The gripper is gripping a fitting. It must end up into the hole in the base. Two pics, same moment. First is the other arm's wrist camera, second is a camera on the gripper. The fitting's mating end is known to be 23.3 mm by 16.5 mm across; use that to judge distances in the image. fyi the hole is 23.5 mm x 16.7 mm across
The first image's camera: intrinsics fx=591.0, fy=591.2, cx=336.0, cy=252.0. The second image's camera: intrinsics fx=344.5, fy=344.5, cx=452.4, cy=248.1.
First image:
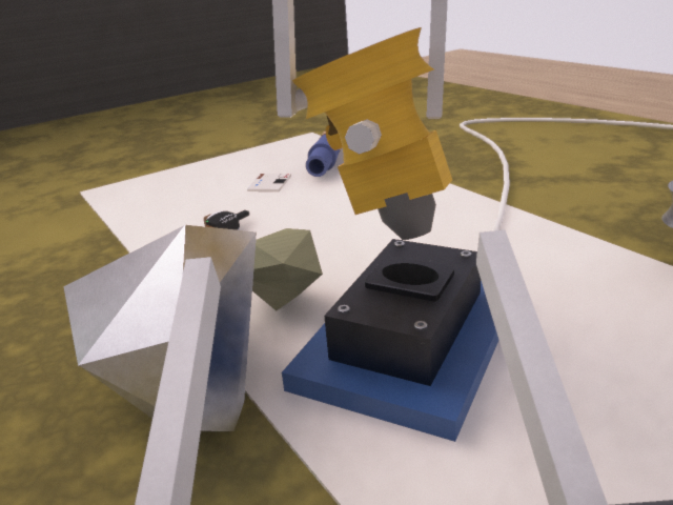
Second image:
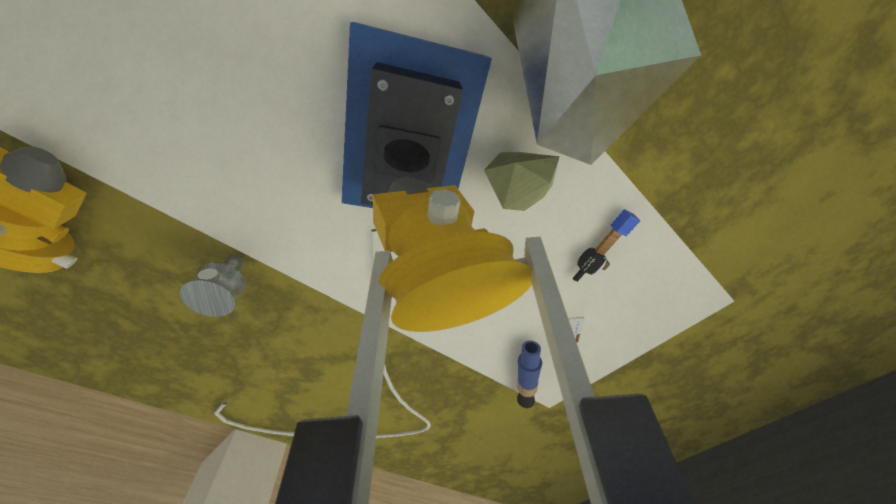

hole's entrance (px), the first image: [409, 273]
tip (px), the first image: [416, 234]
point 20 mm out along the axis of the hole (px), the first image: [409, 228]
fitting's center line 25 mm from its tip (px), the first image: [396, 176]
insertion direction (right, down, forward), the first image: [0.07, 0.88, 0.46]
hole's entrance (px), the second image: [406, 156]
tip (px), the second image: [404, 184]
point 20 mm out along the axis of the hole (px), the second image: [405, 172]
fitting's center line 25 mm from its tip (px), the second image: [421, 215]
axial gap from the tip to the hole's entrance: 12.8 mm
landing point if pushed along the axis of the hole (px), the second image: [405, 174]
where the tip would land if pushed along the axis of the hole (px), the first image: [416, 262]

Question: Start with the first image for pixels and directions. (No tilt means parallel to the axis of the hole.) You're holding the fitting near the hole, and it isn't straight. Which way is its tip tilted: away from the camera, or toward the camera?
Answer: toward

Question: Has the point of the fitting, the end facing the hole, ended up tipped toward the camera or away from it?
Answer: Toward the camera

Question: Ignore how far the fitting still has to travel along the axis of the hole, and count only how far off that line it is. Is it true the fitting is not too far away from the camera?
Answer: No

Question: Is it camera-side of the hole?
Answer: No.

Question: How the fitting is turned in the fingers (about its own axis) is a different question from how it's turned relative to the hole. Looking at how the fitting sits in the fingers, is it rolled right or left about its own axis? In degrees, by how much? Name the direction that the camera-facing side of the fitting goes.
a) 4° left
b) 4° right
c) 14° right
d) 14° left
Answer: d

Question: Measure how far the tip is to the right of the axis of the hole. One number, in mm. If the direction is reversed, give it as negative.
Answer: 2.8

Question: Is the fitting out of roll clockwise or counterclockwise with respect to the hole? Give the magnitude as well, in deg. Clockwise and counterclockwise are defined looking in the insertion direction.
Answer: 7° counterclockwise

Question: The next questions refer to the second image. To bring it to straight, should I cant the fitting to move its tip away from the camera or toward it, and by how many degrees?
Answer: Tip away from the camera, 5°

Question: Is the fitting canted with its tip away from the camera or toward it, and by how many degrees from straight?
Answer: Tip toward the camera, 5°
